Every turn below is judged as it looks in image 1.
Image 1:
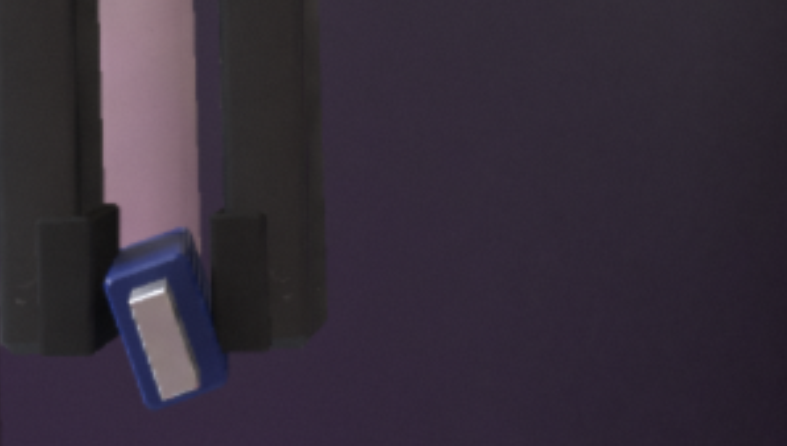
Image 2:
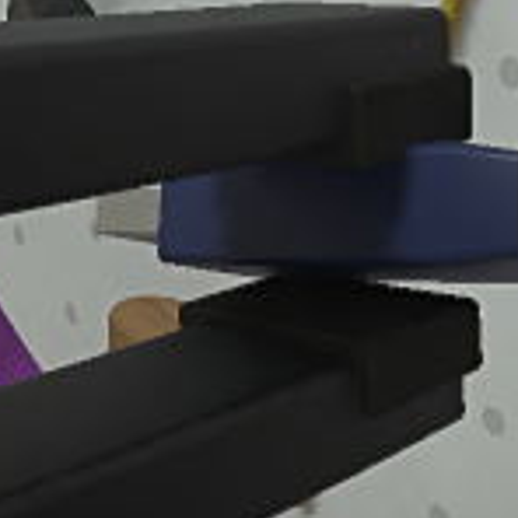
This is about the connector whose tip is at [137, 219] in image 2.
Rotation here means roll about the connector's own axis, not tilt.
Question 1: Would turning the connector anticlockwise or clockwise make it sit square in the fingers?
Clockwise

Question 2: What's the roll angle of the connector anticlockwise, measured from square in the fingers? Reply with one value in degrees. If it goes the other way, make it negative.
17
